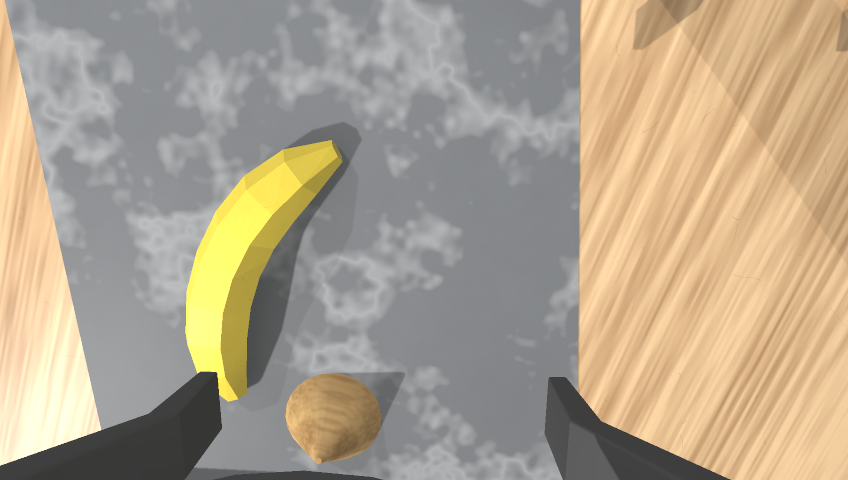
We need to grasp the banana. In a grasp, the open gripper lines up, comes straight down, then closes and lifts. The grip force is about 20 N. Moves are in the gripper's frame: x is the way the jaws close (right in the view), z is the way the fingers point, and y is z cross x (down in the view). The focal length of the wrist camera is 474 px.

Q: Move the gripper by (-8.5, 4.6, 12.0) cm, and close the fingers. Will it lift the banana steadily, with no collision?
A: Yes.
